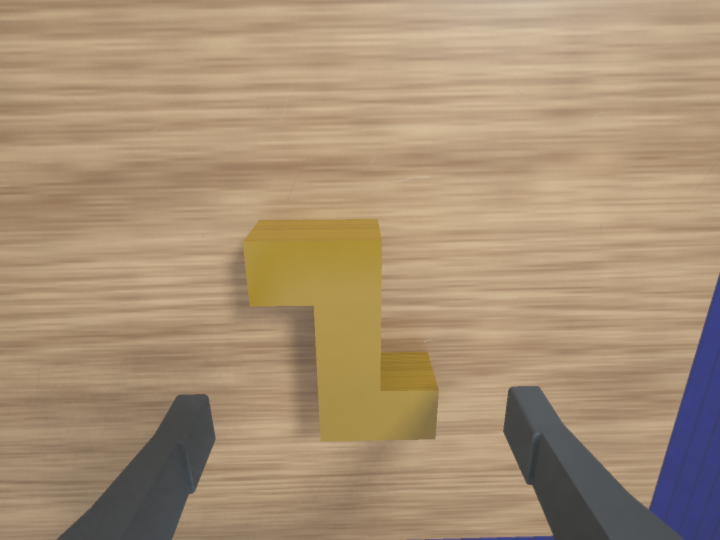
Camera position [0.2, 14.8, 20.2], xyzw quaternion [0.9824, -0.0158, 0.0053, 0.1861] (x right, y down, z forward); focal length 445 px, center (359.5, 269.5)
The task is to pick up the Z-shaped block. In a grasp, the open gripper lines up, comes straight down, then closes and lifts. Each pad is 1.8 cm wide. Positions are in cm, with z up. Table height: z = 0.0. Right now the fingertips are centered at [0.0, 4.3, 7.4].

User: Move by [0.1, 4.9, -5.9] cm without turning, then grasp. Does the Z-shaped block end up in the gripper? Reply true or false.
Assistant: true
